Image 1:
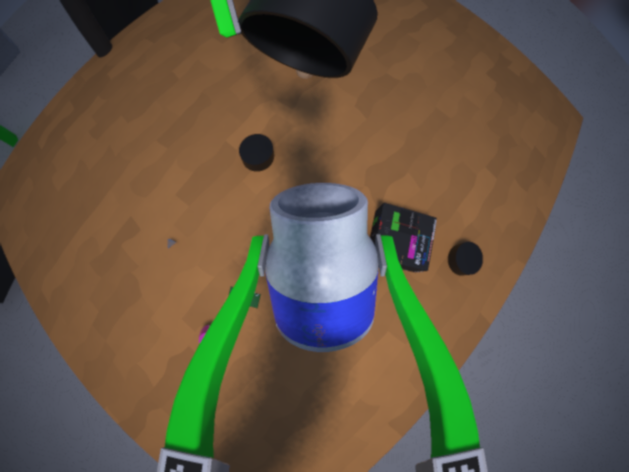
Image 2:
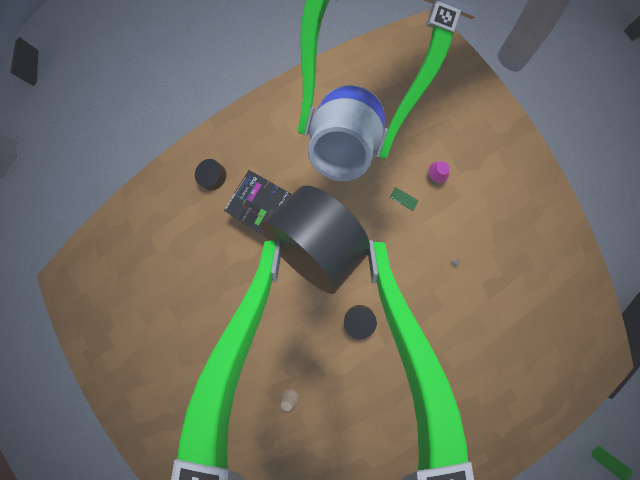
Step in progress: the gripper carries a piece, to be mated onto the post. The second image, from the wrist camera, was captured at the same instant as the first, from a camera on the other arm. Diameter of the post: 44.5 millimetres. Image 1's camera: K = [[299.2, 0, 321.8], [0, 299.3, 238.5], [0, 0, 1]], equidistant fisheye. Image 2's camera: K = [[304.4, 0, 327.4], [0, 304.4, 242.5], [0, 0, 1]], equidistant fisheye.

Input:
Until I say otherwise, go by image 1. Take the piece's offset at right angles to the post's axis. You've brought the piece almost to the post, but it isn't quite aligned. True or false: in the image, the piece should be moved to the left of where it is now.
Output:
False
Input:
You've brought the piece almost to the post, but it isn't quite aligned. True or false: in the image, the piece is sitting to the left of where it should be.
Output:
True
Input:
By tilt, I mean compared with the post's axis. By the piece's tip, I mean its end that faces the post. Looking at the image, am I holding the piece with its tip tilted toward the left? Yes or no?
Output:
Yes
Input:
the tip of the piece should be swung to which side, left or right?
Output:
right
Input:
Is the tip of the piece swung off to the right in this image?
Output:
No.
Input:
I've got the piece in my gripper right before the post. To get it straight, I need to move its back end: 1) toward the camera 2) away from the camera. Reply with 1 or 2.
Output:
1
